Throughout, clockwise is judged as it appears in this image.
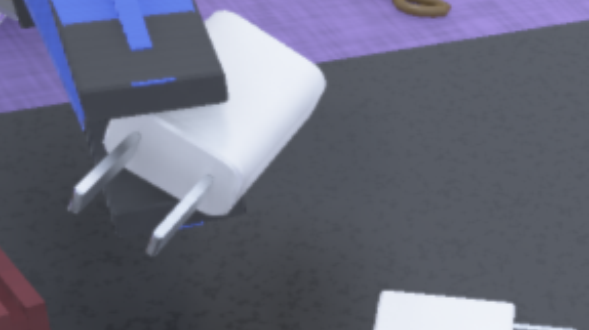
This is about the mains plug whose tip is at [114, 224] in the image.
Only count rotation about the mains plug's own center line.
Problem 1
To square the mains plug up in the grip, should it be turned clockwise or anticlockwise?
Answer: Anticlockwise
